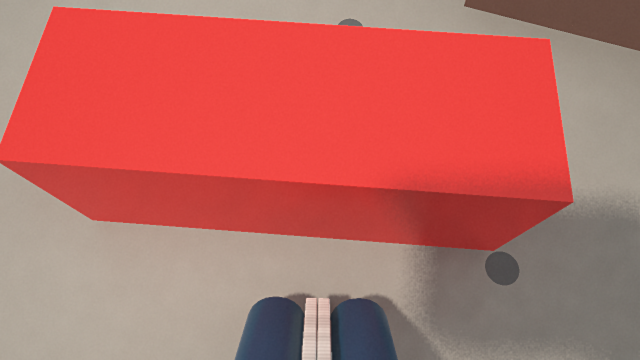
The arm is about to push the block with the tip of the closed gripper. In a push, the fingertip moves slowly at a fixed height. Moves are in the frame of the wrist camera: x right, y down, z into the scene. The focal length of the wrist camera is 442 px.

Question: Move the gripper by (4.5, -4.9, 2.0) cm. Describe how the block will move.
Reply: It slides, and turns counterclockwise by about 35° (seen from above).

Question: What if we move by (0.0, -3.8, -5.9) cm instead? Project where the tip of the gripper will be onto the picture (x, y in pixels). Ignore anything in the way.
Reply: (313, 93)
